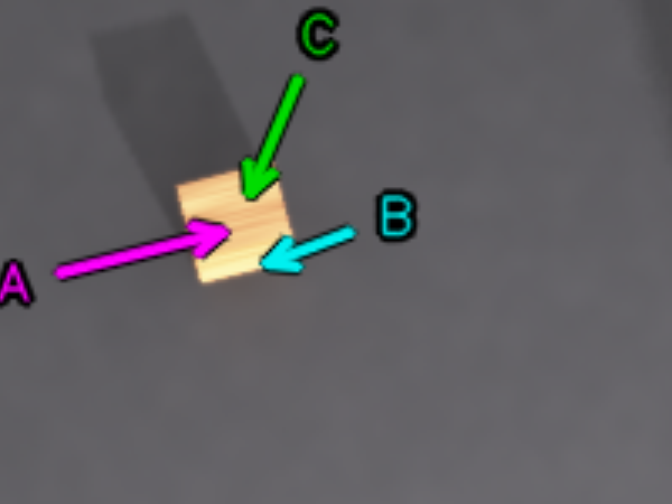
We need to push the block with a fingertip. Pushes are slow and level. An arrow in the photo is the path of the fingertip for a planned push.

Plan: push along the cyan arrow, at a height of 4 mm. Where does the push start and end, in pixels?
From (349, 232) to (267, 263)

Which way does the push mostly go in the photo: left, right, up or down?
left

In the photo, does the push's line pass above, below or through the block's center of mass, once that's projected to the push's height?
Below it

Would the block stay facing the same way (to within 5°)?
No.
